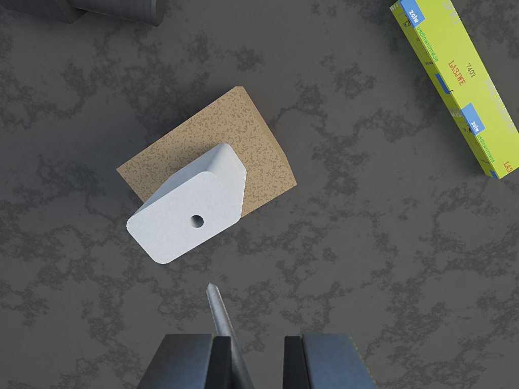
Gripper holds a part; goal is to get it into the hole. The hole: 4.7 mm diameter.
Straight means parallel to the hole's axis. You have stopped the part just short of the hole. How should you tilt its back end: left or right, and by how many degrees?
Left, 11°
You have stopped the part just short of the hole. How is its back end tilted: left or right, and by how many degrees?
Right, 11°
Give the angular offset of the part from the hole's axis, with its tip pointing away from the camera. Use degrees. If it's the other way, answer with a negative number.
18
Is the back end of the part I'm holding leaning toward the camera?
Yes.
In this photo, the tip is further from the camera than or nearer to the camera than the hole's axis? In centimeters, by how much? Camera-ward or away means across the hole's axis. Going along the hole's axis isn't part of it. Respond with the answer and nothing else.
0.58 cm further
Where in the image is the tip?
(209, 283)
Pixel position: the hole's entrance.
(196, 221)
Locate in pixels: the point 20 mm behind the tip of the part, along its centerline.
(221, 321)
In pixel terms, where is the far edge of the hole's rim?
(194, 227)
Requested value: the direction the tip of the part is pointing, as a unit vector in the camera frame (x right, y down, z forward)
[-0.28, -0.12, 0.95]
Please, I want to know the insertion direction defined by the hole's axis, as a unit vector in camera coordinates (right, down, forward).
[-0.01, -0.34, 0.94]
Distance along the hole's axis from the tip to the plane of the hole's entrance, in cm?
2.14 cm
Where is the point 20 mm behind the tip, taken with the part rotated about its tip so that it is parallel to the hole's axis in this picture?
(195, 341)
